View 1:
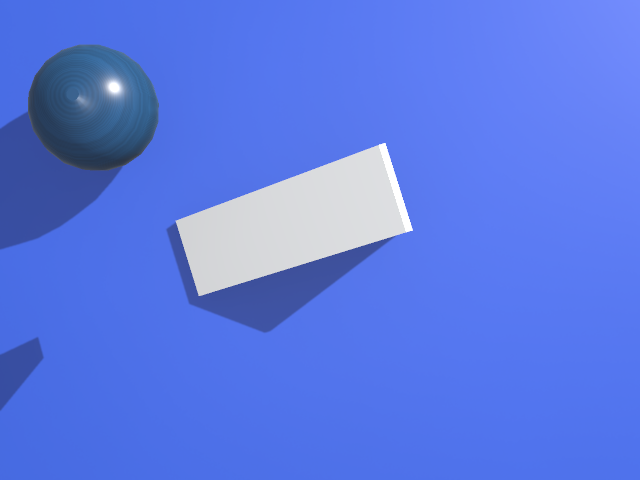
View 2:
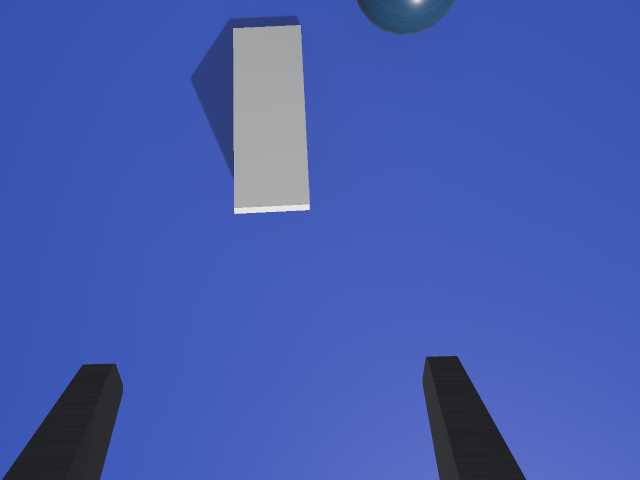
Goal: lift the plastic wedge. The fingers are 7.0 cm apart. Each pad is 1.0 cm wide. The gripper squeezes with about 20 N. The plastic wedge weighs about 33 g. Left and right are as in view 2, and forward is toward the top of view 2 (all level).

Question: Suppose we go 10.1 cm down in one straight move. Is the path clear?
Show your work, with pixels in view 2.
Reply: Path of the gripper's tip: [272, 371] to [289, 283]
Height above the table: 10.8 cm to 0.7 cm
Nothing is in the way.
Answer: Yes
